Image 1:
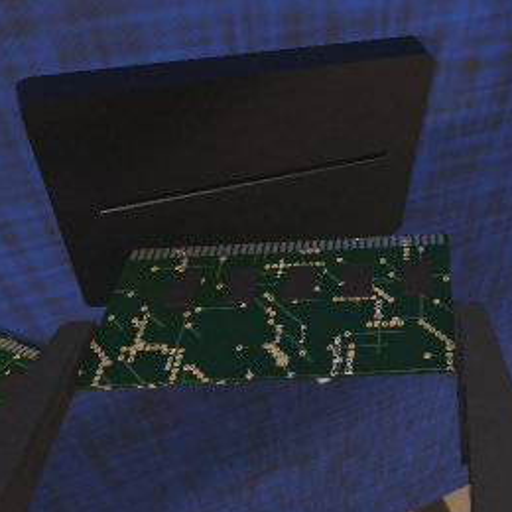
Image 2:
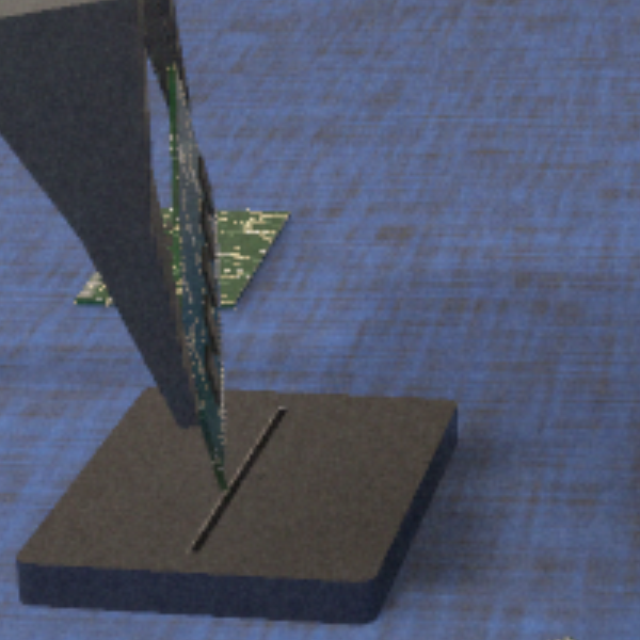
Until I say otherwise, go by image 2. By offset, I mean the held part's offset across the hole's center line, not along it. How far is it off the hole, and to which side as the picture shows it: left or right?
3 mm to the left

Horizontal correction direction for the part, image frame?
right

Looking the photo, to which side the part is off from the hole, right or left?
Left

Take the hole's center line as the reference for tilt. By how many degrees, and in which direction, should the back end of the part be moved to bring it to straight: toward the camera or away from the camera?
25°, away from the camera

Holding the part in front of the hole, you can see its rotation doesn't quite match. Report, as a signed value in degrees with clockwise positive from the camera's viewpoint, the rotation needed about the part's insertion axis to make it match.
+12 degrees

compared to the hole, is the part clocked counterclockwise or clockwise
counterclockwise

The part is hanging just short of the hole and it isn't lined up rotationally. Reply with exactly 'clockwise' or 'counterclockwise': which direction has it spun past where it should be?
counterclockwise

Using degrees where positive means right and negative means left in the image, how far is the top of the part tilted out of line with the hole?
-10°

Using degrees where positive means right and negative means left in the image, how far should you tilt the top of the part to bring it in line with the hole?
10°

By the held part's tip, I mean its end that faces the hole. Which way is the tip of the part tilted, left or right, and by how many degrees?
Right, 10 degrees
